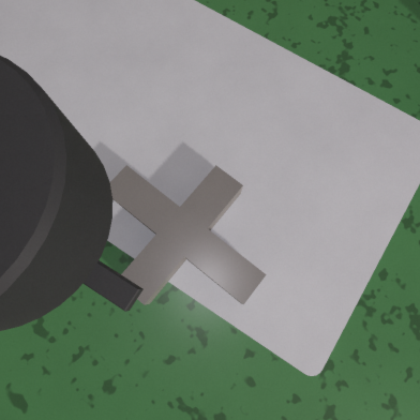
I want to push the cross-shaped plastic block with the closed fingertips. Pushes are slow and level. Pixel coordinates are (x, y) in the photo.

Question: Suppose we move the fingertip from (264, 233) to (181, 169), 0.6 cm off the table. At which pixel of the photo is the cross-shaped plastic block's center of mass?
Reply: (183, 233)

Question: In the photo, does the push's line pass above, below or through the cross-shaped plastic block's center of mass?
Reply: Above it

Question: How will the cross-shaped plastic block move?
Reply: It slides, and turns counterclockwise by about 45° (seen from above).
